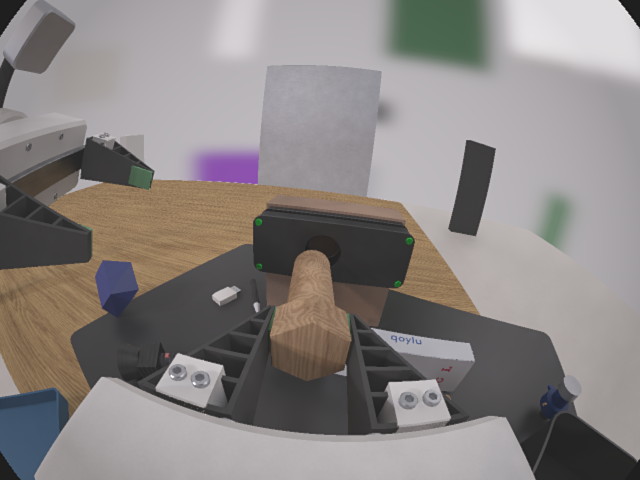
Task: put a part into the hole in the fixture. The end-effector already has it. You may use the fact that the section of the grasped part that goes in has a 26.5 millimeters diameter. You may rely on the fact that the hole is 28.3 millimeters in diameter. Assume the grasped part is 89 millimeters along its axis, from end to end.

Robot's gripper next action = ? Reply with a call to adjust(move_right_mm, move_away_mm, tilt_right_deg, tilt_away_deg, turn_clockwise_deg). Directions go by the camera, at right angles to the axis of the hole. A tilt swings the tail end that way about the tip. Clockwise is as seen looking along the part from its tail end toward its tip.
adjust(5.3, -4.5, -6, 4, 0)
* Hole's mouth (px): [322, 253]
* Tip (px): [311, 266]
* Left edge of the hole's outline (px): [305, 249]
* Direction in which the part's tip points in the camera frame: [-0.03, -0.34, 0.94]
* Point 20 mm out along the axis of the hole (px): [319, 264]
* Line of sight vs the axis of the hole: 25 degrees
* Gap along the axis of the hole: 17.7 mm
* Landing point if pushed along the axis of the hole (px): [314, 256]
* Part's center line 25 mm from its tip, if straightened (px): [307, 284]
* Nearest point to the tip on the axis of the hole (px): [320, 263]
